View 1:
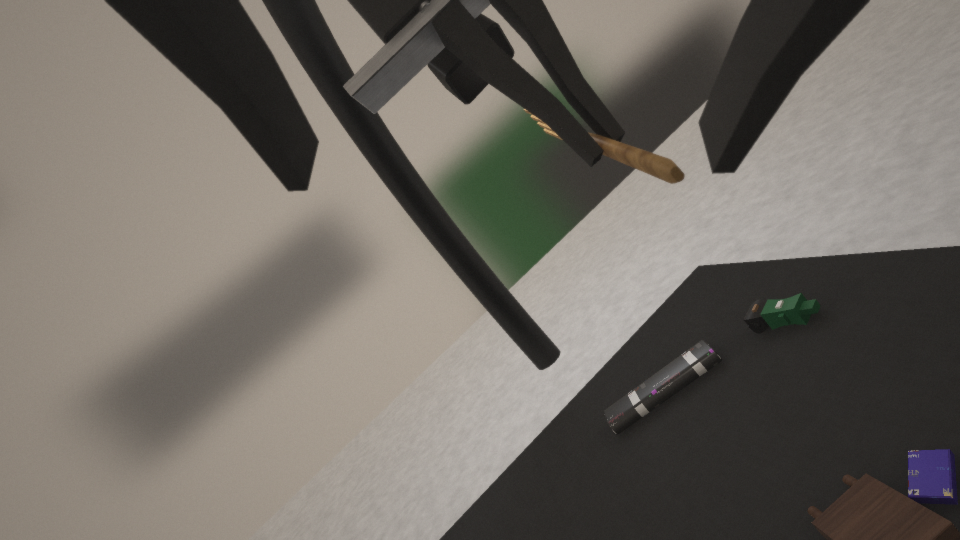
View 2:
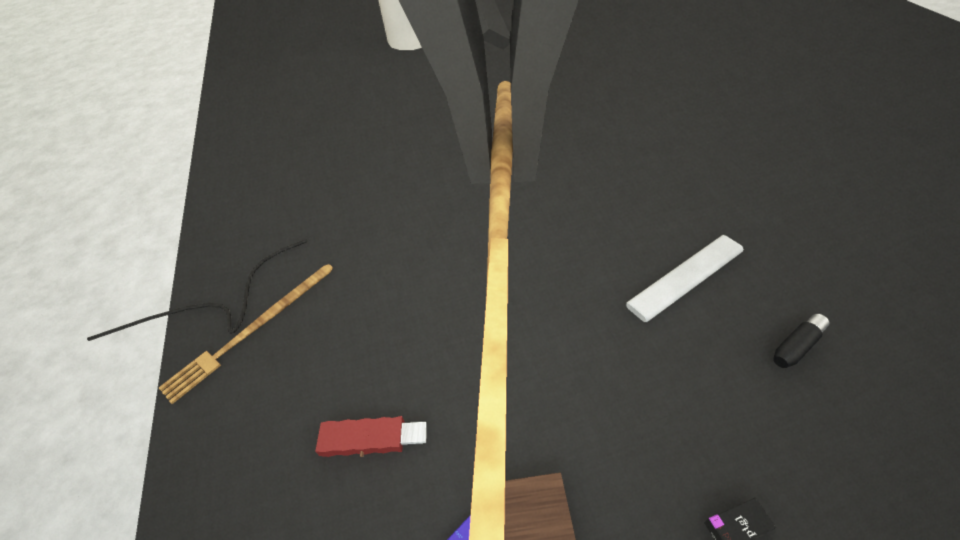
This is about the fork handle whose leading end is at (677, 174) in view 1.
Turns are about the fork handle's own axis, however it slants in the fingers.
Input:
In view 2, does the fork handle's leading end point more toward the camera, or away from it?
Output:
Away
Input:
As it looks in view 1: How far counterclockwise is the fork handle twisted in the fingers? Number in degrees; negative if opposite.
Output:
7
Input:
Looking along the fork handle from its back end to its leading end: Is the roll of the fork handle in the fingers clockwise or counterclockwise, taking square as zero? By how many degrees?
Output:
7 deg clockwise
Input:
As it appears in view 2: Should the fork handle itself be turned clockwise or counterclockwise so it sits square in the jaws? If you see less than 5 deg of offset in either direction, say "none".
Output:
Counterclockwise
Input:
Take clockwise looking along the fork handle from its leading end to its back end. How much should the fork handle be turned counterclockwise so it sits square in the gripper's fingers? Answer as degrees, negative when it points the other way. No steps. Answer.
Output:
-7
